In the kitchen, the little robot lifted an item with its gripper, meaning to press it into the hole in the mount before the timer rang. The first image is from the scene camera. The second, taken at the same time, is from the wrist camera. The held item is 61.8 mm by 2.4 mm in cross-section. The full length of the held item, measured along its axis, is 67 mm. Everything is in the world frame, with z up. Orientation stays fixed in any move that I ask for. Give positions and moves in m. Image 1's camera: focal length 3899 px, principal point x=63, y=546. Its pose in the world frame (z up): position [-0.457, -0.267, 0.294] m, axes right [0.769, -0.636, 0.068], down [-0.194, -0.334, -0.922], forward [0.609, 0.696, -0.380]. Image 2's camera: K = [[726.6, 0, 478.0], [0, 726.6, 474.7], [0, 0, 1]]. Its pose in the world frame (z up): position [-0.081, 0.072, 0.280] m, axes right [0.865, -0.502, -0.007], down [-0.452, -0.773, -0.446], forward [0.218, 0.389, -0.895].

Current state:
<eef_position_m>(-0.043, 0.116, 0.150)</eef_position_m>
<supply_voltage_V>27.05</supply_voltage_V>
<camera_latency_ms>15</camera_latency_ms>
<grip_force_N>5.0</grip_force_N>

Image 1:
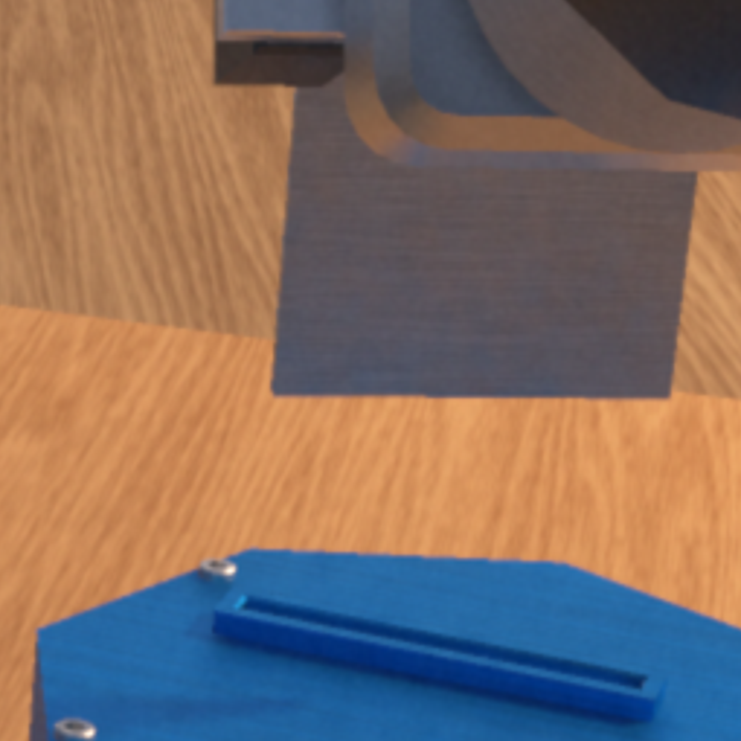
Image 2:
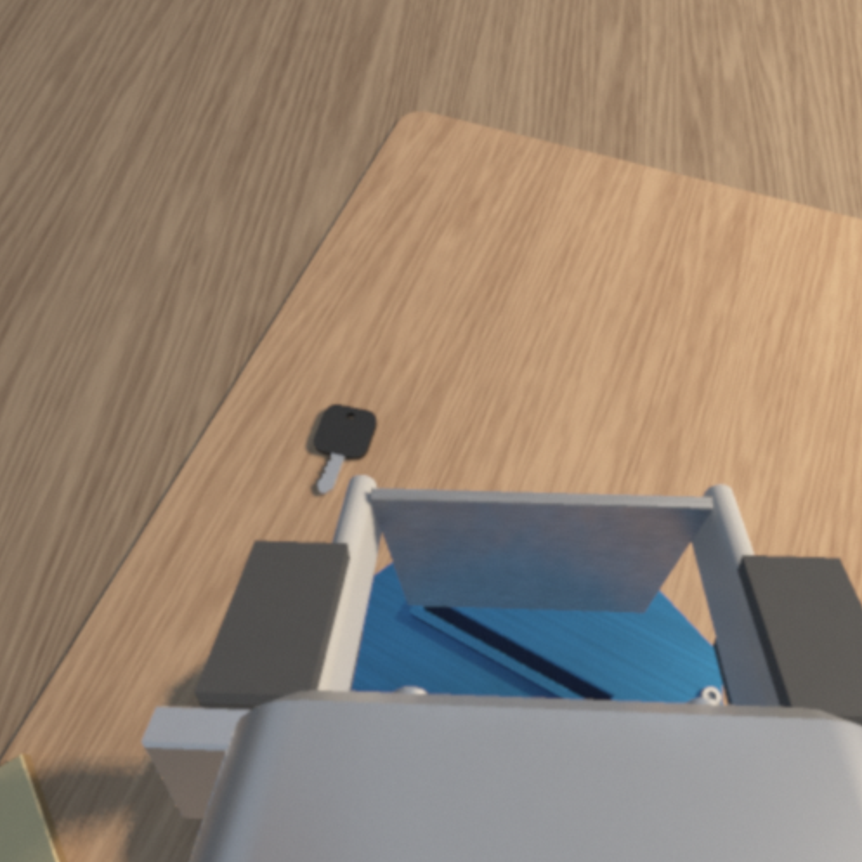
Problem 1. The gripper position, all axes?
(-0.043, 0.116, 0.150)
